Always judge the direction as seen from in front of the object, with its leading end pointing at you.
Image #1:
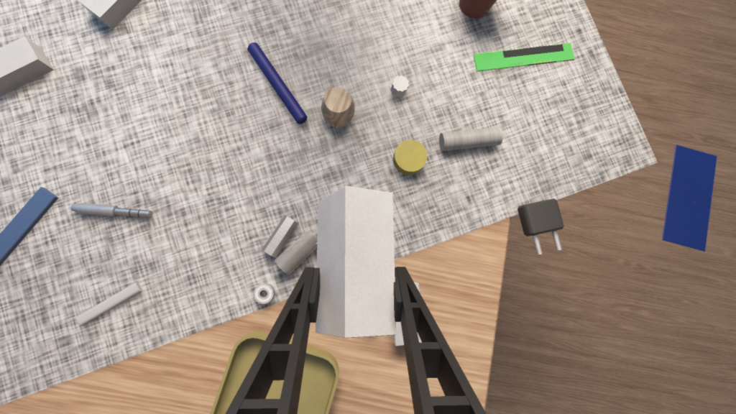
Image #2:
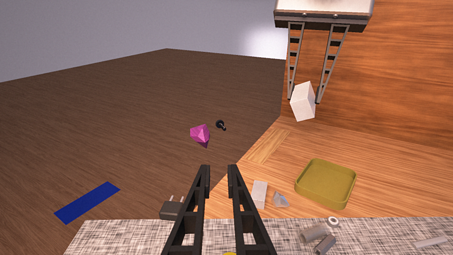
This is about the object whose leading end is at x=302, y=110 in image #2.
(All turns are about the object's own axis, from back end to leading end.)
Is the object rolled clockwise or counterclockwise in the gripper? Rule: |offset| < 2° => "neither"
Counterclockwise

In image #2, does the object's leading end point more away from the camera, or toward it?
Toward
